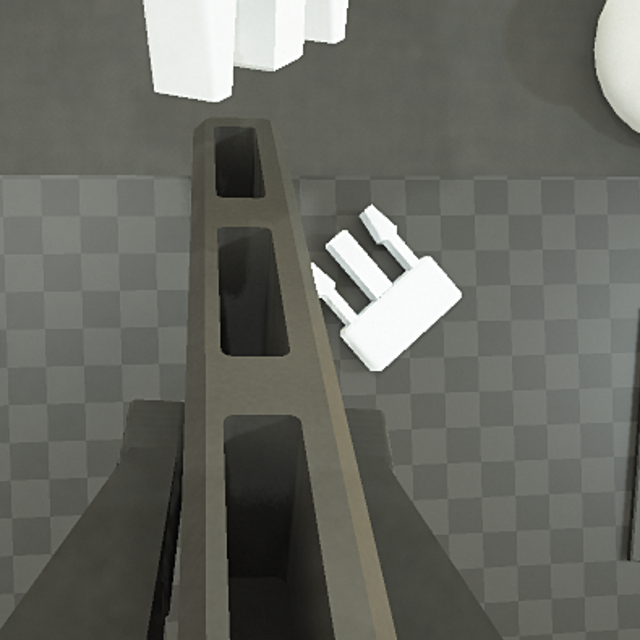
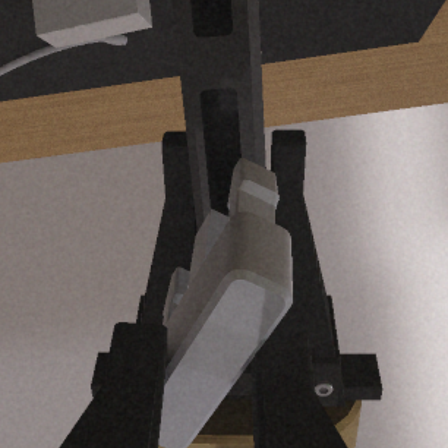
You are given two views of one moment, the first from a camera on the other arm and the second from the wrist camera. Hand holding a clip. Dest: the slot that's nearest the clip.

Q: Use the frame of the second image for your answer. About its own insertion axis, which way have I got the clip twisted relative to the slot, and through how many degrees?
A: Clockwise, through 31 degrees.
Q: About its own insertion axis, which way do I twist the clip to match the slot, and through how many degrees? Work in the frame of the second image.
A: Counterclockwise, through 31 degrees.
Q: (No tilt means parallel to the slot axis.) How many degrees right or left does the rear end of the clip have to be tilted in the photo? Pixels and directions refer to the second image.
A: 2° right.
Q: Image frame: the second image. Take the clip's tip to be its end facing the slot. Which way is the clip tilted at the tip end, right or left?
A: Right
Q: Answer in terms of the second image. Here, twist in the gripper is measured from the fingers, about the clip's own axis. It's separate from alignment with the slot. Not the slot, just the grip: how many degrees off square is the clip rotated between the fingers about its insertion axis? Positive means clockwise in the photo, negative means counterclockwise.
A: 23°
